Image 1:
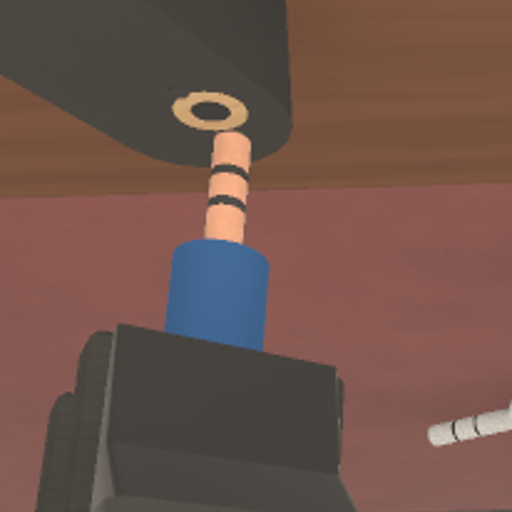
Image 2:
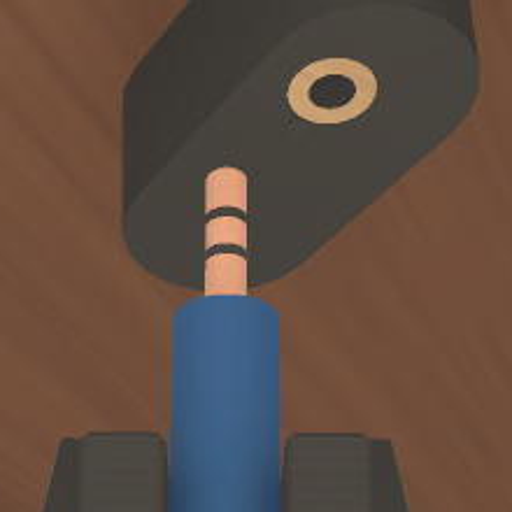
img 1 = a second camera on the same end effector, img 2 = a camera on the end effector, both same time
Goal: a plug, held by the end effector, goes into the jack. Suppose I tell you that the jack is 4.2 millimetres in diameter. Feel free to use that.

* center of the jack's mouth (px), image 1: (210, 111)
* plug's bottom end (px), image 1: (233, 137)
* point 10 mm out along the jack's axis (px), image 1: (213, 194)
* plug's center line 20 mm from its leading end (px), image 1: (216, 319)
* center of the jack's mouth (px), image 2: (332, 91)
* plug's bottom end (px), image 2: (226, 175)
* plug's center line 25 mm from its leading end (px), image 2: (225, 443)
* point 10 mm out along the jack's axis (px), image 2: (340, 180)
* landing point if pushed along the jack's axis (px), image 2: (223, 100)
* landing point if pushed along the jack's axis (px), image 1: (230, 63)
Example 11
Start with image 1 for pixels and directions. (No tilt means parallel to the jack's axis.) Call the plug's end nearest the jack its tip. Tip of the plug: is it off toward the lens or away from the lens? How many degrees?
Away from the lens, 4°
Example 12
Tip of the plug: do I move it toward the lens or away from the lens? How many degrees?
Toward the lens, 4°
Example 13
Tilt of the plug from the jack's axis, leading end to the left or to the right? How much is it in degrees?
right, 6°
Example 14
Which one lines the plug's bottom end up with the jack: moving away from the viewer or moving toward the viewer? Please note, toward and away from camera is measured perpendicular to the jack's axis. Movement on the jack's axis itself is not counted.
away
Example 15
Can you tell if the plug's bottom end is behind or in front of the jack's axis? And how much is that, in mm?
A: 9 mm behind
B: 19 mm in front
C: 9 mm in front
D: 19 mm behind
C
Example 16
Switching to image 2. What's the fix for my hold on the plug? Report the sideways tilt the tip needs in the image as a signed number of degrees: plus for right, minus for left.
-3°
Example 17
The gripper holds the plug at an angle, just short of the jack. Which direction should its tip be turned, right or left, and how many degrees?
Left, 3 degrees
